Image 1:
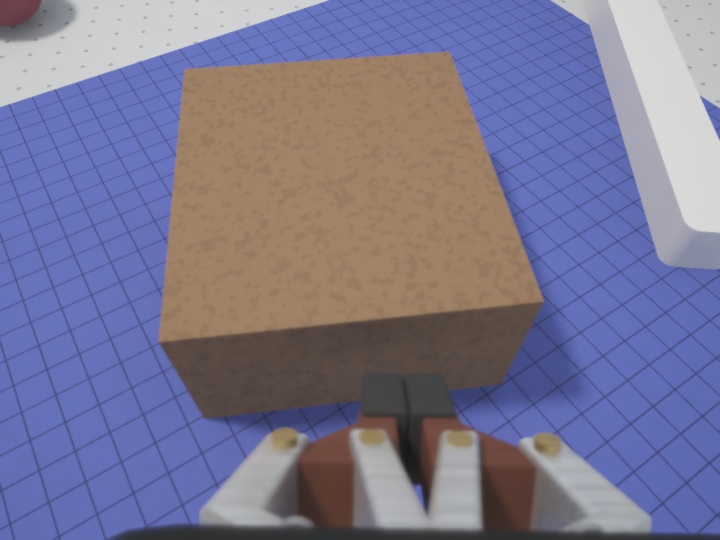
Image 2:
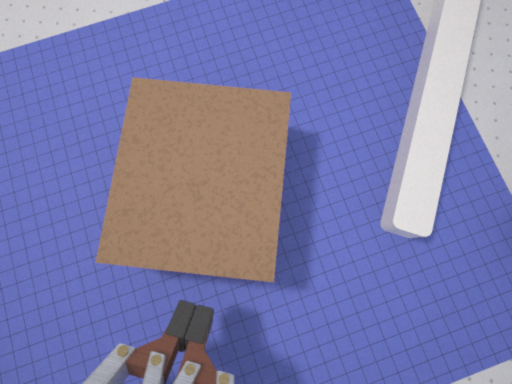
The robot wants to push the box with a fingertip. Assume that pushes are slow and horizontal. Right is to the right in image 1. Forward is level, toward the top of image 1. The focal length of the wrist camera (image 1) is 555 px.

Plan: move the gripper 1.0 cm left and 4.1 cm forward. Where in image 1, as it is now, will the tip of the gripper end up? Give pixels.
(357, 261)

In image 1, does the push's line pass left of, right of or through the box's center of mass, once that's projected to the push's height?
Through it

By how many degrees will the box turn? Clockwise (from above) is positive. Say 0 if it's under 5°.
0

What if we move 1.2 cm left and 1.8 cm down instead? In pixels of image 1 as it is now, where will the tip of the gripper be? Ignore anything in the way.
(350, 432)

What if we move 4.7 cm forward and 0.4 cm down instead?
(393, 252)

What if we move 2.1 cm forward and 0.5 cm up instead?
(399, 316)

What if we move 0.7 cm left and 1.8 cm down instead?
(369, 433)
